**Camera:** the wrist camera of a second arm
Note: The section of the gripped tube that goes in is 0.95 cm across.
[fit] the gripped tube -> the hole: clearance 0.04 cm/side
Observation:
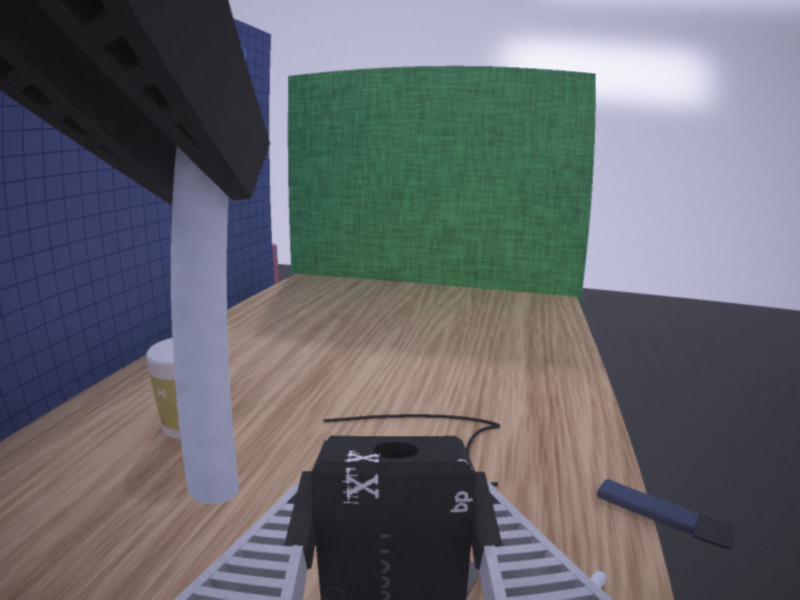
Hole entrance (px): x=395, y=449
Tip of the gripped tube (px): x=214, y=493
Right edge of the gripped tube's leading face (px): x=236, y=493
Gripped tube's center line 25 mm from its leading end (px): x=201, y=359
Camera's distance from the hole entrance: 10.4 cm
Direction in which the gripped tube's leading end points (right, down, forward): [0.00, 1.00, 0.05]
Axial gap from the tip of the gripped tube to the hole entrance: 0.1 mm
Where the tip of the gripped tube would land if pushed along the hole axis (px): x=214, y=494

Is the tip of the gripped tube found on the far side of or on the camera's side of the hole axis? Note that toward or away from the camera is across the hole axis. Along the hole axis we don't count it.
Camera's side

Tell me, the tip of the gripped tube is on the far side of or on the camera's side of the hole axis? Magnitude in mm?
19.6 mm to the camera's side
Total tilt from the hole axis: 0 degrees
